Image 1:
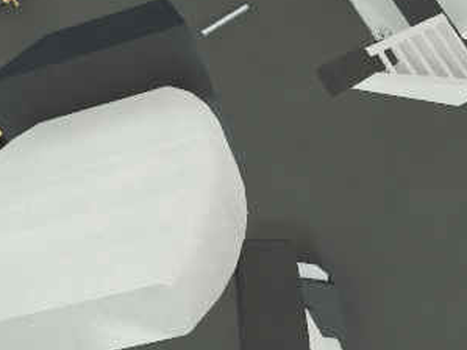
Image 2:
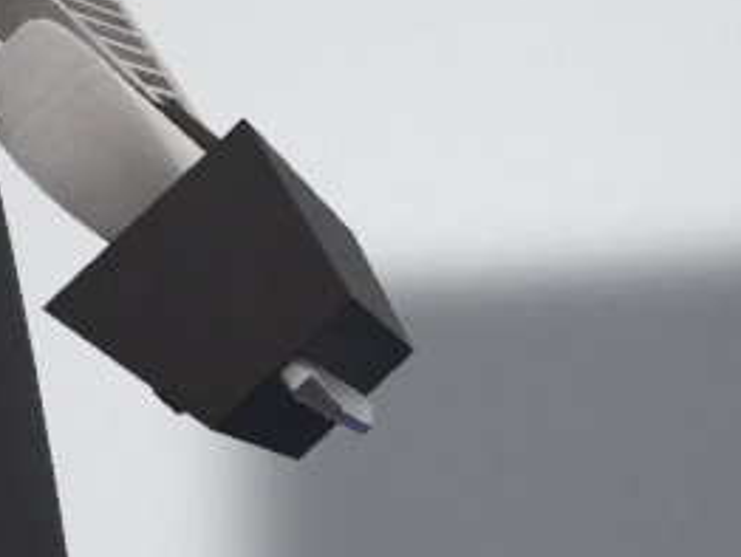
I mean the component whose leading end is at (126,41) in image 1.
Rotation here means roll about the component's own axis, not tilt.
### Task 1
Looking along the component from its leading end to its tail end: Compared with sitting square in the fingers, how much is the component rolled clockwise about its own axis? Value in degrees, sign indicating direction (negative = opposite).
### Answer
19
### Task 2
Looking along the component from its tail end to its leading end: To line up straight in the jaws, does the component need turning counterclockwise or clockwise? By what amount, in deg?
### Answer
clockwise, 19°
